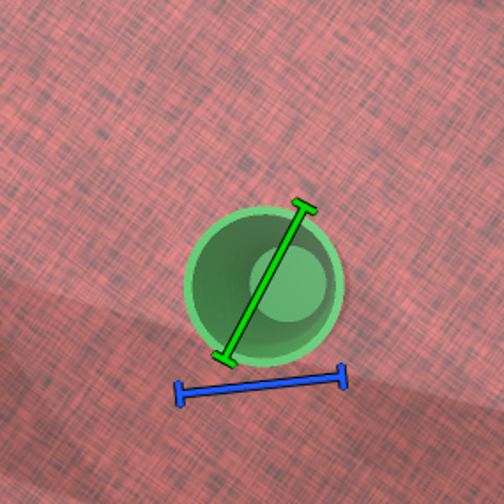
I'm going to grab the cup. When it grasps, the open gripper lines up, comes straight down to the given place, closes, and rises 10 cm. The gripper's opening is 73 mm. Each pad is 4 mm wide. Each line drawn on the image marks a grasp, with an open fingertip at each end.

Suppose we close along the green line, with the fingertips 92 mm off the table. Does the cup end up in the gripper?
Yes.
